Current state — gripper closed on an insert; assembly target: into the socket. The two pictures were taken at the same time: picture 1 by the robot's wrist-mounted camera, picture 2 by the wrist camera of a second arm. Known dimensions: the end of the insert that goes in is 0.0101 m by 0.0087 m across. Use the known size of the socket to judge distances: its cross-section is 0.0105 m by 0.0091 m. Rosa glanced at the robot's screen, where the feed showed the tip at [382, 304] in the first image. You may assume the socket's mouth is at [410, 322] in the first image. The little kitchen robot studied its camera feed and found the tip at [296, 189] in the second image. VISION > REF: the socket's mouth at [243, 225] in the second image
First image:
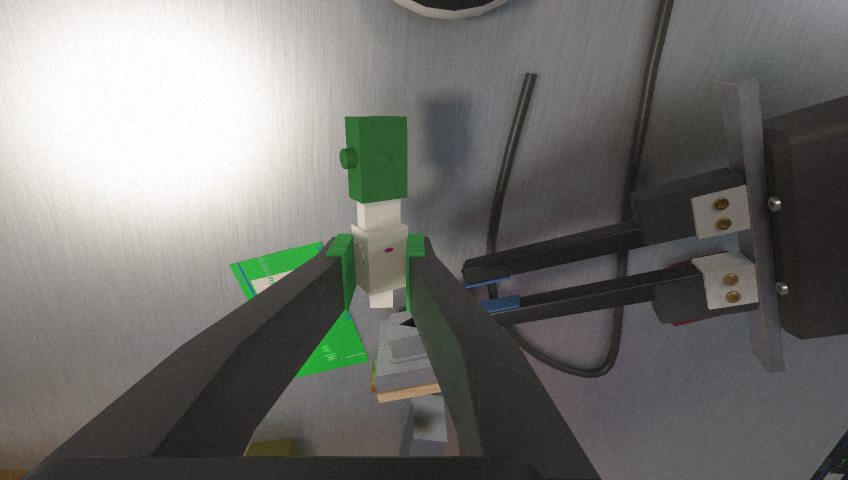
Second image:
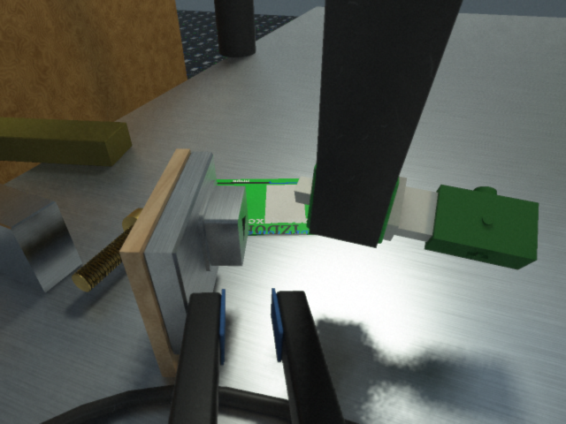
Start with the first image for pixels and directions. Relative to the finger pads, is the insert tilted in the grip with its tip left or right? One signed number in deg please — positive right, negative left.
0.0
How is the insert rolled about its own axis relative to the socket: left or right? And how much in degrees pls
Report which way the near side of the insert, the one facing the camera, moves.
31.9 degrees right
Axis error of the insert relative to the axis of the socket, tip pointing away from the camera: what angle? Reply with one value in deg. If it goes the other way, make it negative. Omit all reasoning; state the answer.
-1.9
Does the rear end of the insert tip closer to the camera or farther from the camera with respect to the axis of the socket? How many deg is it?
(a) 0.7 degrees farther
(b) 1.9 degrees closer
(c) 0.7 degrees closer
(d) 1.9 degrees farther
d
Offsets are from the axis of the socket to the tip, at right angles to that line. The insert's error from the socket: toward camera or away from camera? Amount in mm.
Toward camera, 8.4 mm.
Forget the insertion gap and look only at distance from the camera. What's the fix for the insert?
Move it away from the camera.
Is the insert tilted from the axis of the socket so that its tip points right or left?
left
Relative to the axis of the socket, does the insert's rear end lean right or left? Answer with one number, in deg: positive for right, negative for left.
13.7
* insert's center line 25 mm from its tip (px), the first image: [380, 252]
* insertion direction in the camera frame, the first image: [0.23, 0.89, 0.40]
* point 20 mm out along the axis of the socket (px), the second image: [298, 226]
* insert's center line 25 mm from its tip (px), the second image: [364, 203]
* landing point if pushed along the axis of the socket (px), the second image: [244, 189]
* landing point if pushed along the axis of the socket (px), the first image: [392, 339]
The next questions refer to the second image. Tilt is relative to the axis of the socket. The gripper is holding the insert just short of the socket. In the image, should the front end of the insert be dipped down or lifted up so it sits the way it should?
down
